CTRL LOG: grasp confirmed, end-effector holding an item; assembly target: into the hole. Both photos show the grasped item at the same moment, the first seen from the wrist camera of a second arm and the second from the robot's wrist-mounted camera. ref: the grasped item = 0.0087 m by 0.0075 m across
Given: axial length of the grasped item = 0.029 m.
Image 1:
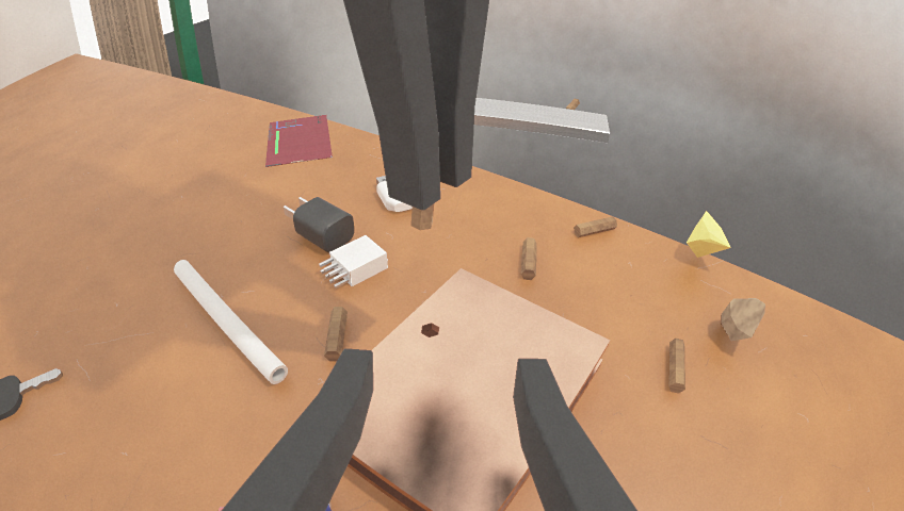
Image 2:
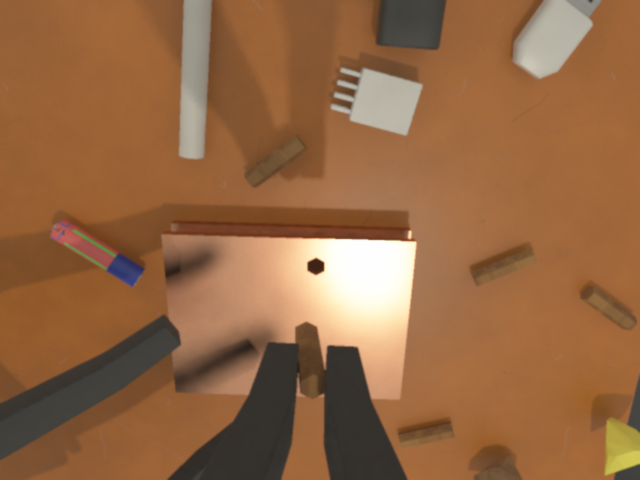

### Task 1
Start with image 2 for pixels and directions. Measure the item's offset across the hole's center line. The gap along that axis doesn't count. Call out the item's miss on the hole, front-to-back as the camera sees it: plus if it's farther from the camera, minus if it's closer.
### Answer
-2 mm
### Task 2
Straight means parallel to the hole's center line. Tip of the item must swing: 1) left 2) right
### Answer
2
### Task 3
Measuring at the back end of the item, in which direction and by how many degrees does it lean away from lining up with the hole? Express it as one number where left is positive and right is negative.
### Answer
-6.5°
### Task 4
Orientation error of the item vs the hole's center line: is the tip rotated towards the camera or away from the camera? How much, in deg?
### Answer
0.4° towards
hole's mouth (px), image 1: [430, 330]
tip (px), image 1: [421, 224]
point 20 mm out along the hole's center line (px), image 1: [430, 298]
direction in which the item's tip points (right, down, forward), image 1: [-0.10, 0.82, 0.57]
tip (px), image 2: [306, 332]
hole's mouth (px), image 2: [316, 266]
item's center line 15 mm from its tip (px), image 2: [309, 357]
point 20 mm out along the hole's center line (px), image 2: [315, 286]
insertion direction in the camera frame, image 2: [0.01, -0.36, 0.93]
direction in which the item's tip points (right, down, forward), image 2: [-0.10, -0.37, 0.92]
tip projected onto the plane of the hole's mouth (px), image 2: [311, 261]
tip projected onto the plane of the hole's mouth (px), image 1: [423, 330]
